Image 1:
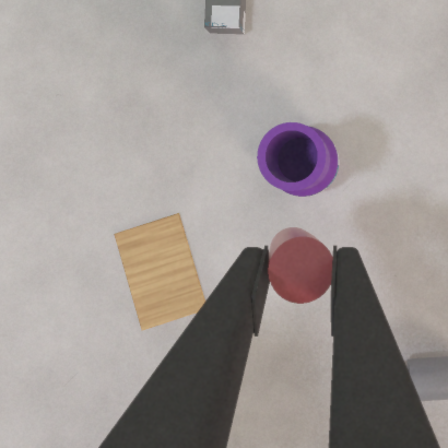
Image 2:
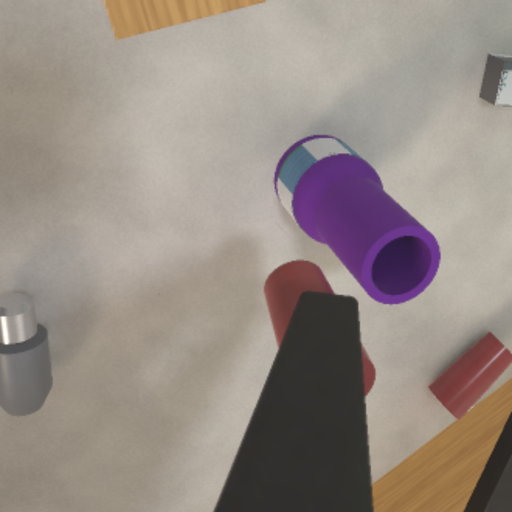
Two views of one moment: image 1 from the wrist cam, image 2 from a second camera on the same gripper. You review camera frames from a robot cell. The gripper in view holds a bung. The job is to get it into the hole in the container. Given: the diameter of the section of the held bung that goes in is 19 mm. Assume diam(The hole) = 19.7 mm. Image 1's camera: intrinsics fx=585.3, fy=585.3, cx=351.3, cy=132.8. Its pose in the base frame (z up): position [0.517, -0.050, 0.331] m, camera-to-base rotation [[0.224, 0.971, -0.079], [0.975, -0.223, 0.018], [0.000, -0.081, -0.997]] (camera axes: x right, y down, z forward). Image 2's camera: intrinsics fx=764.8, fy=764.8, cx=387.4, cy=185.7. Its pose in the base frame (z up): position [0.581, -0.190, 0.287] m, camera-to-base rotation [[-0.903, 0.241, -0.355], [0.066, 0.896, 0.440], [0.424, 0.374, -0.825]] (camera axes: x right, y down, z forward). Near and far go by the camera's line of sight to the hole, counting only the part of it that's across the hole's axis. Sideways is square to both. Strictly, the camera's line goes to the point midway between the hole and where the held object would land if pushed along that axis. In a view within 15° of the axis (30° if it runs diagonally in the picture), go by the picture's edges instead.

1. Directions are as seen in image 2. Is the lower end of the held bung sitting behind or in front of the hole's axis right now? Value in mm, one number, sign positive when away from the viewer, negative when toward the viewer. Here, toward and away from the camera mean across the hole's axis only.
-21
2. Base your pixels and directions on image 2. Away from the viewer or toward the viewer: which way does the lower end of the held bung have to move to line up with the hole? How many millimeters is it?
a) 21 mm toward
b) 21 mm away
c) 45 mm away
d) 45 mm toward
b
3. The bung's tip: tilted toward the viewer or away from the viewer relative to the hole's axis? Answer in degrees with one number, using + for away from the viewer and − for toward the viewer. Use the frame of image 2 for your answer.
-6
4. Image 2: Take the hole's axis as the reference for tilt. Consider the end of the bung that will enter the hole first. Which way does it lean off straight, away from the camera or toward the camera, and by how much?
Toward the camera, 6°
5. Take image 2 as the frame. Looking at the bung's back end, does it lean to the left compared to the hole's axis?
Yes
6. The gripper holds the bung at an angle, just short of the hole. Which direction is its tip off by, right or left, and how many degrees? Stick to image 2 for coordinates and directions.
Right, 8 degrees
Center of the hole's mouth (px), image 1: [291, 156]
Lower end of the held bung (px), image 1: [292, 250]
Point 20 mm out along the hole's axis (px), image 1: [285, 153]
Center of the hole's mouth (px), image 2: [401, 265]
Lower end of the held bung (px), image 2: [294, 284]
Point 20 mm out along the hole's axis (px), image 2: [433, 299]
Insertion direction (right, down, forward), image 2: [-0.42, -0.37, 0.82]
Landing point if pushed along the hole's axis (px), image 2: [290, 279]
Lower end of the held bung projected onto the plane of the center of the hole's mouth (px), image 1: [293, 249]
